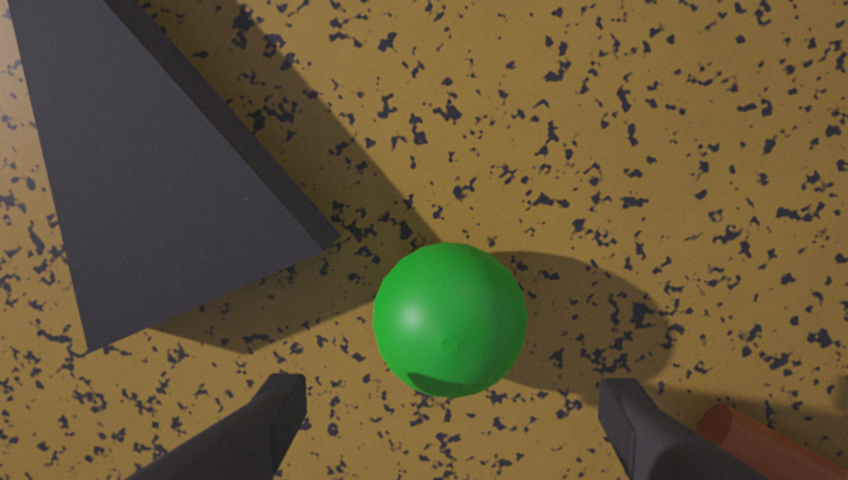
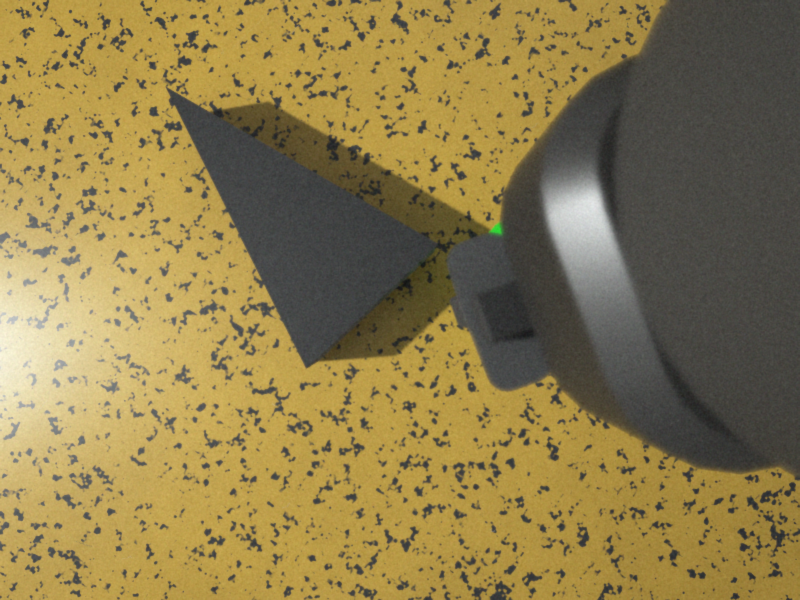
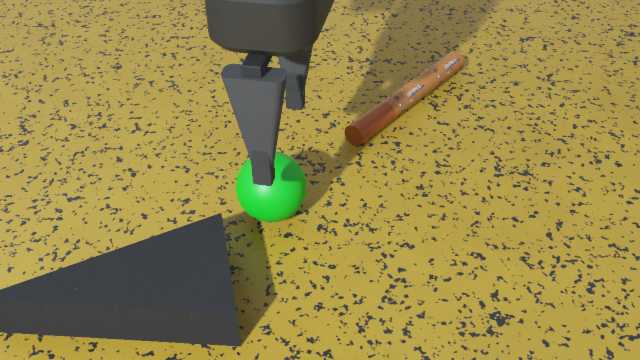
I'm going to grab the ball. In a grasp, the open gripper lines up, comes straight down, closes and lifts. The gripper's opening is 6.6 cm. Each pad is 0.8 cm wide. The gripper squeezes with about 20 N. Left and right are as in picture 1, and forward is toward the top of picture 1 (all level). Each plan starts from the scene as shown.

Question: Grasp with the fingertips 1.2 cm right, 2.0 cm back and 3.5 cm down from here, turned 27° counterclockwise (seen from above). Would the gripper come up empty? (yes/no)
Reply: yes

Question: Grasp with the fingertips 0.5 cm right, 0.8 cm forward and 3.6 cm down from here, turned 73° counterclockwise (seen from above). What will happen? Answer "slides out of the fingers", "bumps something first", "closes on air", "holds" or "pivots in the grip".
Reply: holds

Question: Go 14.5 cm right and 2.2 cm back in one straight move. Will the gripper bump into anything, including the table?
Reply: No

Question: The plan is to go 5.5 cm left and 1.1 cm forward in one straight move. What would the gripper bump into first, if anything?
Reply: Nothing

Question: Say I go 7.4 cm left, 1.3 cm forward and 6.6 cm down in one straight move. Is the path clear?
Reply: No.

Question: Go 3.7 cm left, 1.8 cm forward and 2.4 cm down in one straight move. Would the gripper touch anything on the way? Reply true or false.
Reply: true

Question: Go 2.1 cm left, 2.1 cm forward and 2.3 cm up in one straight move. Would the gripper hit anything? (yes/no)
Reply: no
